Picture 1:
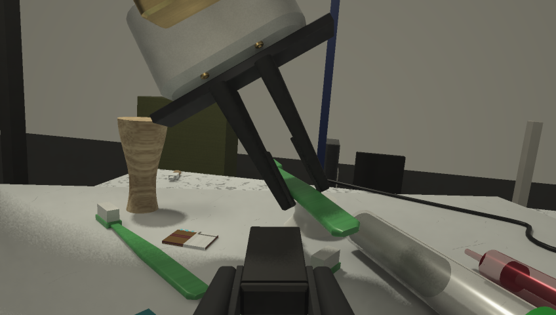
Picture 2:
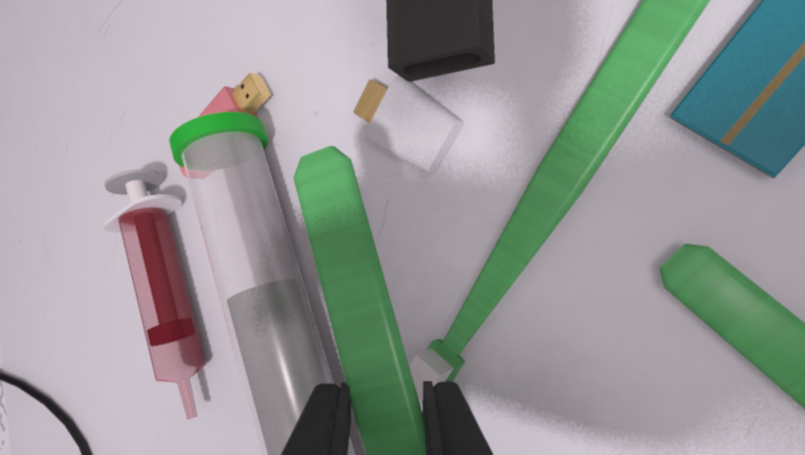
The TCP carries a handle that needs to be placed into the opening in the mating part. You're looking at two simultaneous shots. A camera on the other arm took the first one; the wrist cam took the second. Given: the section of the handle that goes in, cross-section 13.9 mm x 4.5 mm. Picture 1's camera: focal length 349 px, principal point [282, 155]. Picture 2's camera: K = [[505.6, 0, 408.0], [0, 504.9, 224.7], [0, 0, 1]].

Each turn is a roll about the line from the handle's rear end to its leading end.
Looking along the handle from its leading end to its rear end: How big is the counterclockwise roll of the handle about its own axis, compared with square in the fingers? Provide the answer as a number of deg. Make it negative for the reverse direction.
-16.9
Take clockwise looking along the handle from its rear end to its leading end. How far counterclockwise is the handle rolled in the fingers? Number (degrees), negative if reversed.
16.9
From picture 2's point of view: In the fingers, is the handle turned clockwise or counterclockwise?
Counterclockwise
